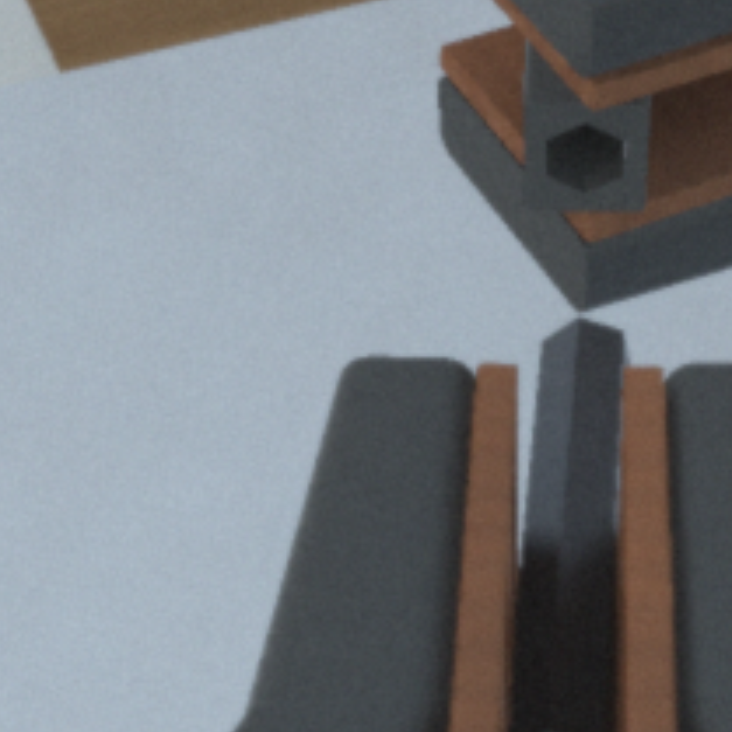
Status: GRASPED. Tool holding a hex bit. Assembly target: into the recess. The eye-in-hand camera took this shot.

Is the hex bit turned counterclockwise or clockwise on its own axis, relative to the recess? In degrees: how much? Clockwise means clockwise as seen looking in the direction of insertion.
counterclockwise, 11 degrees
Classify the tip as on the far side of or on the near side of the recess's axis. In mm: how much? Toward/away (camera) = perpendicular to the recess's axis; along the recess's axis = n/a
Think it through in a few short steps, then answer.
Tip at [587, 352], recess at [585, 158]
Gap along the axis ≈ 23.0 mm
Pushed straight in, it lands at [589, 124]
Its miss has a component of 34.8 px to the near side
Scale that way ≈ 11.51 px/mm
Offset = 34.8 / 11.51 = 3.0 mm
Answer: near side, 3.0 mm
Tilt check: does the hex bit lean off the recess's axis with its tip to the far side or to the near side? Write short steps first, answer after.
If it were straight, the hex bit would be seen about 43° from end-on
It's seen about 35° from end-on
Its tail end leans 43 - 35 = 8° to the near side, so its tip points to the far side
Answer: far side
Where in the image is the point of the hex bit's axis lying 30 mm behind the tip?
[563, 684]
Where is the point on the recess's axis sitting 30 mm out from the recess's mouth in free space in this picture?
[581, 468]
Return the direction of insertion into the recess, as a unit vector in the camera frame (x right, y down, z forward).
[-0.02, -0.69, 0.72]
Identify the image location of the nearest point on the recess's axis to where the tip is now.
[582, 387]
